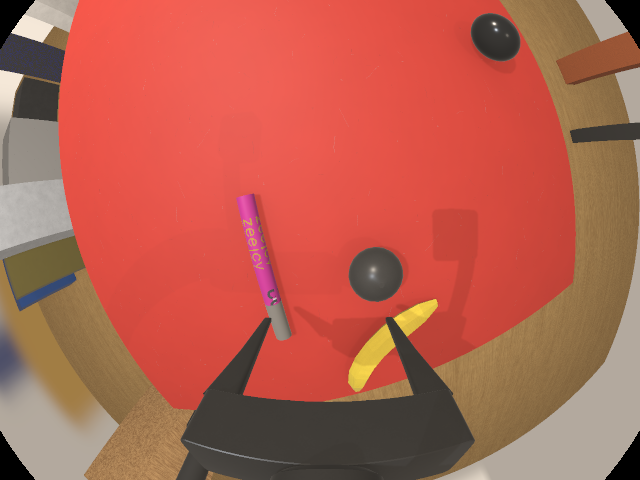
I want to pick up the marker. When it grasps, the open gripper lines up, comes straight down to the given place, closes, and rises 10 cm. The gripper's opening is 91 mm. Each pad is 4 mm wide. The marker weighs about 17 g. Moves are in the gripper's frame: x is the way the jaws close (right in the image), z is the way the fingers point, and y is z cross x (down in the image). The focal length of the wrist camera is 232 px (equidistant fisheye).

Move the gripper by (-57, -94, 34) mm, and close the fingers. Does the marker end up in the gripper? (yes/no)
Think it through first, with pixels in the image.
Open fingertips: (212, 201) and (313, 196)
Their height above the table: 8 mm
Way in: clear.
The fingers overlap it by 8 mm from their tips.
Width at the pads: 15 mm
Once gripped, the pads press on it head-on.
Weight: about 17 g
Center of mass: (264, 272), 68 mm horizontally from the middle of where it's gripped
The pads can hold that.
Answer: yes

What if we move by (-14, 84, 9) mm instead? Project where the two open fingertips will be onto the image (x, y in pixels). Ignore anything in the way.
(269, 380) and (359, 382)

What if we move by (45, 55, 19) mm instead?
(327, 357) and (417, 351)

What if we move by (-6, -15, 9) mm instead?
(265, 297) and (377, 297)

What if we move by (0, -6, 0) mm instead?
(270, 312) and (386, 312)

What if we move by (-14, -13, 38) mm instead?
(264, 285) and (362, 286)

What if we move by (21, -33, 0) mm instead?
(295, 282) and (415, 280)

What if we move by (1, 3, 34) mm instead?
(280, 303) and (377, 302)

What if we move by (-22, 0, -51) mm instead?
(222, 356) and (367, 363)
